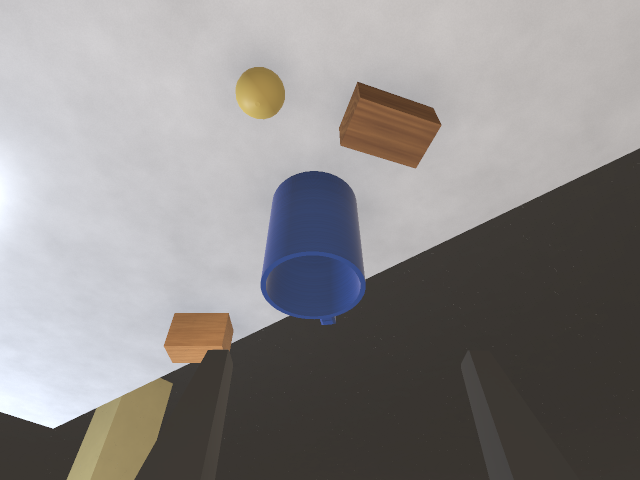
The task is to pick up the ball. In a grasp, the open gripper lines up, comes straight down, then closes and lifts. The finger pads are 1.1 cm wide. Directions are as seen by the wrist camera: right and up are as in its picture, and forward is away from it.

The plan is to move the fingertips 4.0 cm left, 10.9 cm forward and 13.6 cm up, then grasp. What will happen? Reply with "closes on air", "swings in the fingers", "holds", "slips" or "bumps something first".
holds
